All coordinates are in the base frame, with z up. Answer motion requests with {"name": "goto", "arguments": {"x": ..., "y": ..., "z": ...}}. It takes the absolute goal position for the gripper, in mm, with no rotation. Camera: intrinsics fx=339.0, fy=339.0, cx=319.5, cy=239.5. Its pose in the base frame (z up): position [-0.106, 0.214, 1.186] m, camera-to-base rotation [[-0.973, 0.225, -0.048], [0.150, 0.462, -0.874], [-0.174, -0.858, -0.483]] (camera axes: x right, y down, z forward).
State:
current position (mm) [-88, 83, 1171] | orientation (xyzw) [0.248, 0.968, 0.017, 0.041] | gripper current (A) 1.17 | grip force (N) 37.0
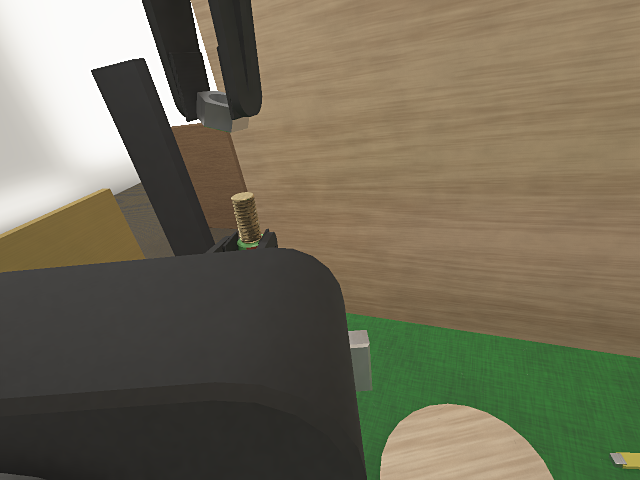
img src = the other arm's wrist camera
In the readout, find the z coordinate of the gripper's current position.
1171
